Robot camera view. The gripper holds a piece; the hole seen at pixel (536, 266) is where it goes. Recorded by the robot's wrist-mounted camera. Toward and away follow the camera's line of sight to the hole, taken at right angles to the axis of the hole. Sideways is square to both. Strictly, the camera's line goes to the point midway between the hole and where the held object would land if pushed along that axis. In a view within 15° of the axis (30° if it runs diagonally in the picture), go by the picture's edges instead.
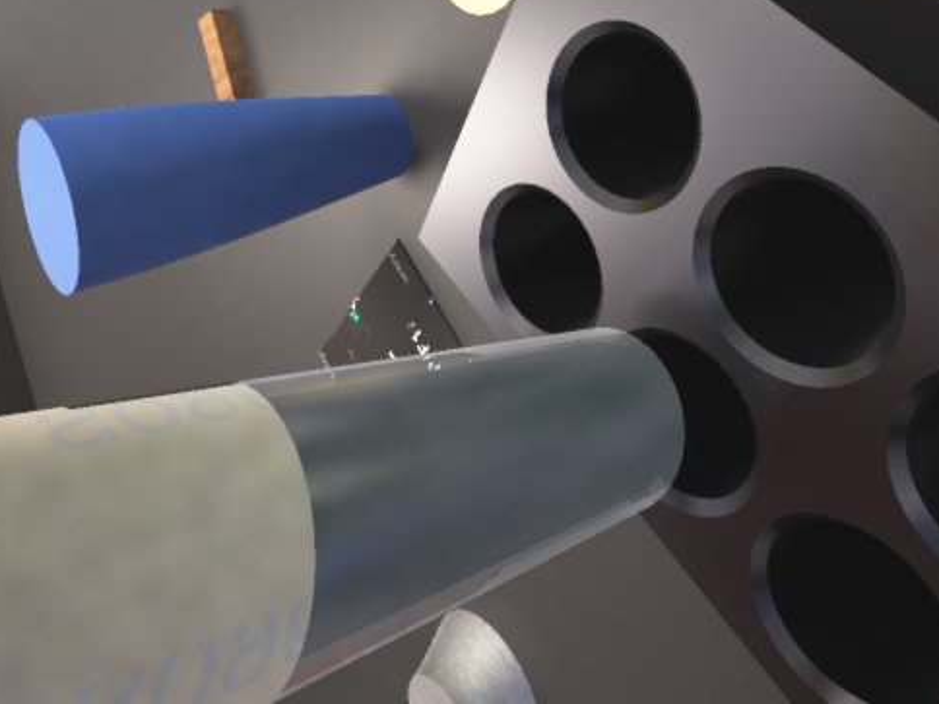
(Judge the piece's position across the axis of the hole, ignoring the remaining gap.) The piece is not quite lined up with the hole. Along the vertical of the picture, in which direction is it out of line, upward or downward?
Downward
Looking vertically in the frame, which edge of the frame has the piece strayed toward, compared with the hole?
The bottom edge
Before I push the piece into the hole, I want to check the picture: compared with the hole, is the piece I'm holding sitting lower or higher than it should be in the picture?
lower
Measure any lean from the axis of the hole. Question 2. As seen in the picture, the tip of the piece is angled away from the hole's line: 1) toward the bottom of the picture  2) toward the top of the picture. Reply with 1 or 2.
1
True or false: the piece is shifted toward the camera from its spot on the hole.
True
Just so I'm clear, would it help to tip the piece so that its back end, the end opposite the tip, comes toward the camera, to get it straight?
No
